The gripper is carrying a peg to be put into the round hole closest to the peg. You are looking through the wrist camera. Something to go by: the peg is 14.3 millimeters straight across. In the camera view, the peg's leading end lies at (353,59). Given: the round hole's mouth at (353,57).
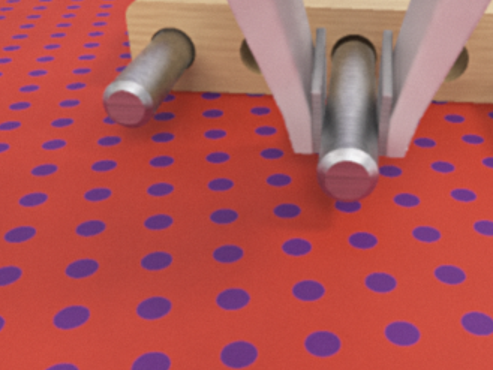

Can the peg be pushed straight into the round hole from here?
Yes. It's lined up and straight, so guide it straight in.
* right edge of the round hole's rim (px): (376,57)
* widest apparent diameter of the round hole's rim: 46 px
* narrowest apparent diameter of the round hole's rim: 45 px
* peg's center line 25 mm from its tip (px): (352,87)
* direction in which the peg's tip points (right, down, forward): [0.05, -0.51, 0.86]
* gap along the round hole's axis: 3.1 mm
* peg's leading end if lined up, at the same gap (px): (353,60)
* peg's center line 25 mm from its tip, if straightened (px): (352,87)
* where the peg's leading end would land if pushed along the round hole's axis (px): (354,57)
